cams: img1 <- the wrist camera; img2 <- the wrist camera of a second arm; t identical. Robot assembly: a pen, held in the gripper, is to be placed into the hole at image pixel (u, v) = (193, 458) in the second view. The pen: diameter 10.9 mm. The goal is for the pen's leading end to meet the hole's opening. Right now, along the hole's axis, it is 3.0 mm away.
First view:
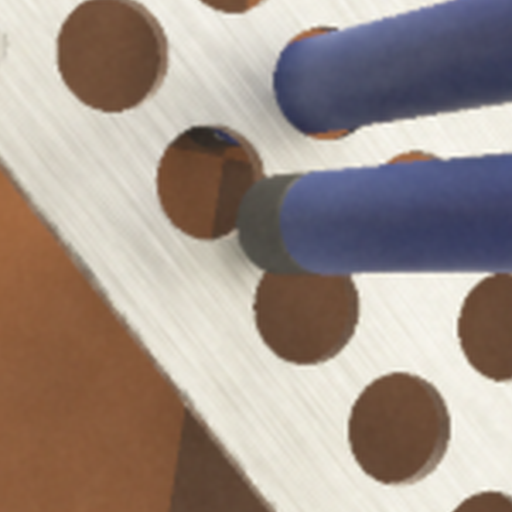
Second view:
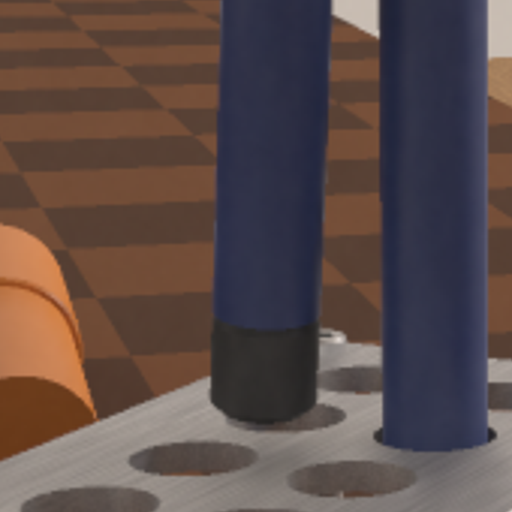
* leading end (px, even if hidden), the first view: (275,224)
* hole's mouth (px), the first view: (307,307)
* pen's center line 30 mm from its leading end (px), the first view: (428,216)
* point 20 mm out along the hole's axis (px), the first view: (384,310)
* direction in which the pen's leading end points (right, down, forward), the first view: [-0.47, 0.04, 0.88]
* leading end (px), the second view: (263,408)
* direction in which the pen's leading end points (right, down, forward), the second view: [-0.09, 0.95, 0.30]
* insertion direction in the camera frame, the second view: [-0.02, 0.98, 0.20]
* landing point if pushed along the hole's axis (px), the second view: (263,436)
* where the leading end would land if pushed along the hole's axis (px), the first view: (265,225)

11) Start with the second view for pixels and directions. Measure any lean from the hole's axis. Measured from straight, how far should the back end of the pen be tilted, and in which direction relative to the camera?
7°, away from the camera

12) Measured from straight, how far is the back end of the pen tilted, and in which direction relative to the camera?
7°, toward the camera

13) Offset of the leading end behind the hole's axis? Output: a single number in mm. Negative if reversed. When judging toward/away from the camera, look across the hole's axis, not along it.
7.6

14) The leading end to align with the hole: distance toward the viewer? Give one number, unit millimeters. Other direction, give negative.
7.6

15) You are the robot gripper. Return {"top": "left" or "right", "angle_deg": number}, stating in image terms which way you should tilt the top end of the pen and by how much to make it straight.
{"top": "left", "angle_deg": 3}

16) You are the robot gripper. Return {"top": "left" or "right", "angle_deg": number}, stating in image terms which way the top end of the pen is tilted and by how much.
{"top": "right", "angle_deg": 3}

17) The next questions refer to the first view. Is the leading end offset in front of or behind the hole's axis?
in front

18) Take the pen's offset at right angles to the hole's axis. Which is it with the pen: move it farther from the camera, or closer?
Move it farther from the camera, 4.9 mm.

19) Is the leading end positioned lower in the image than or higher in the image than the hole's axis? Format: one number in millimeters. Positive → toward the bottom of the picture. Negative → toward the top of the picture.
-9.2

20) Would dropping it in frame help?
Yes
